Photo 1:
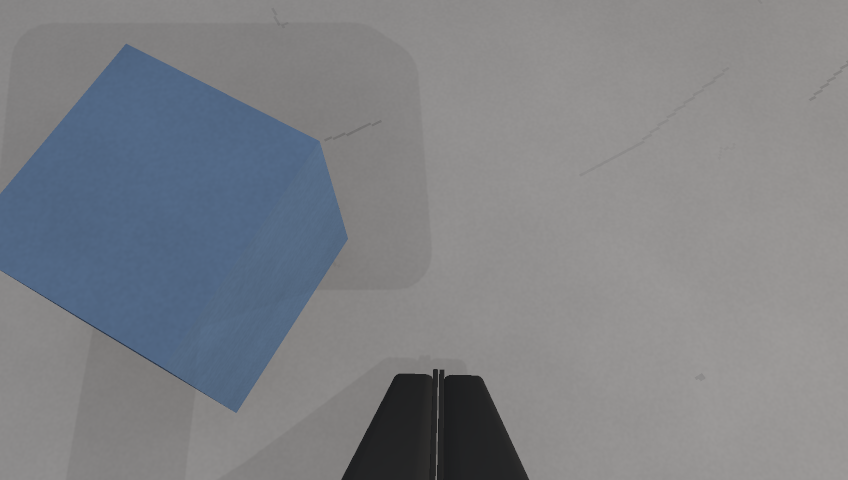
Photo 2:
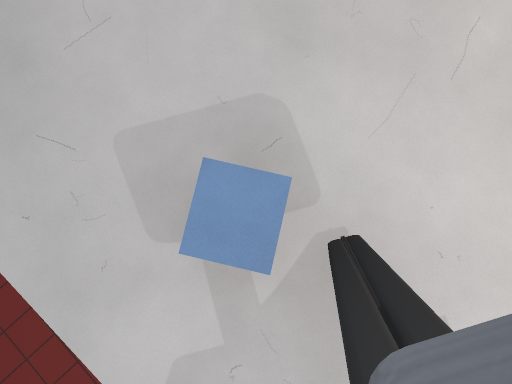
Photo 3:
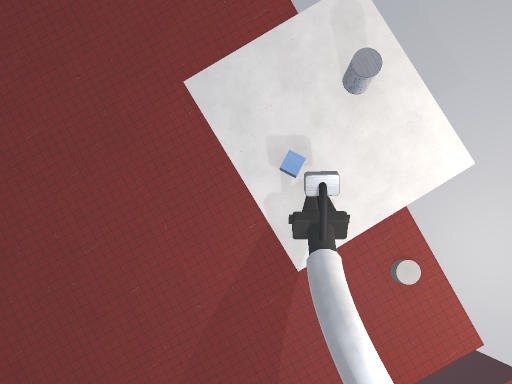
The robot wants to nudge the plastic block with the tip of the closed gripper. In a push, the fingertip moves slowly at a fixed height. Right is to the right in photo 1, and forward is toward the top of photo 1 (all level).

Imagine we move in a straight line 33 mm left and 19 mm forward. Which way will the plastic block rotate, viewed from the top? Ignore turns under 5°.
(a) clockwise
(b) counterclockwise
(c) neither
c
